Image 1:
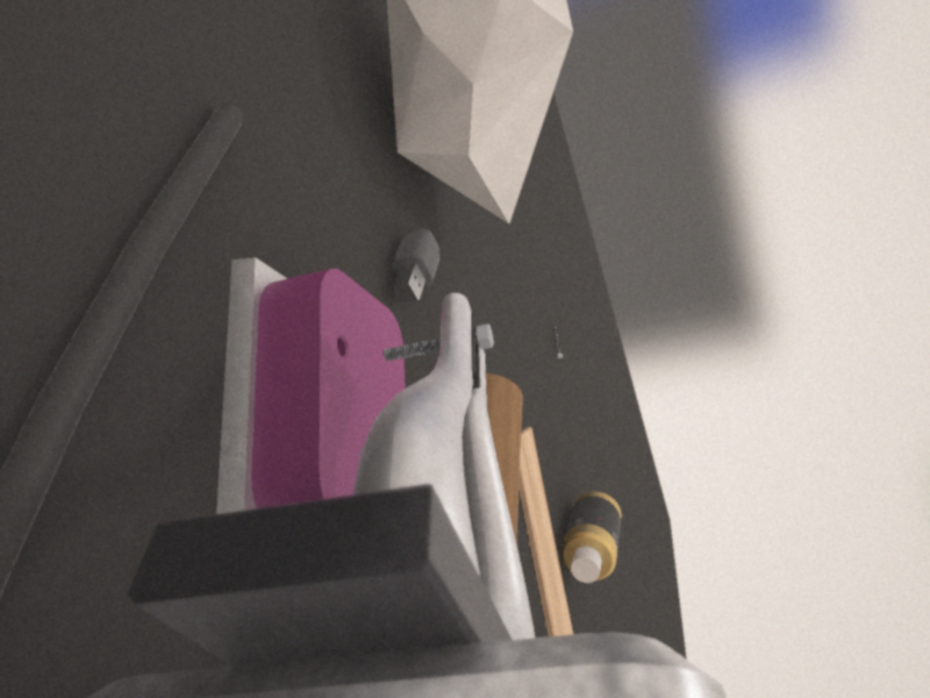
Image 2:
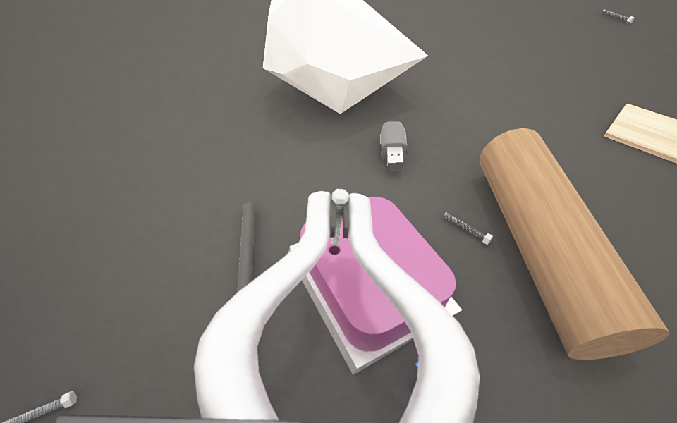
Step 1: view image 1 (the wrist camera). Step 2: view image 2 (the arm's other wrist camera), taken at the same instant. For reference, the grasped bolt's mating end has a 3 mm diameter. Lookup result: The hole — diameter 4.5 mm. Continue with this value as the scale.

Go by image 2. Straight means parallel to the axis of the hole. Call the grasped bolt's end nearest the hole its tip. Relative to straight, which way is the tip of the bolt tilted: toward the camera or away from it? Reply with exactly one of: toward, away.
toward
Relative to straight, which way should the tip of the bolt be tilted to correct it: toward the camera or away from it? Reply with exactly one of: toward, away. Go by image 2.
away
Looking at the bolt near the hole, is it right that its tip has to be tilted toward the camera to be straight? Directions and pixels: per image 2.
No
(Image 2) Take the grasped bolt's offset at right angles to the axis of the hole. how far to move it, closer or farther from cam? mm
farther, 5.3 mm
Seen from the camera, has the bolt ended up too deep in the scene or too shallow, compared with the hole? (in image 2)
Too shallow
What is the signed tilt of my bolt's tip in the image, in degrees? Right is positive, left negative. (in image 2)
-3°
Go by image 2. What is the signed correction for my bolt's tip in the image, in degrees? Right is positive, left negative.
3°
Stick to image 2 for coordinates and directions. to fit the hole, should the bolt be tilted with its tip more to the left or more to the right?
right
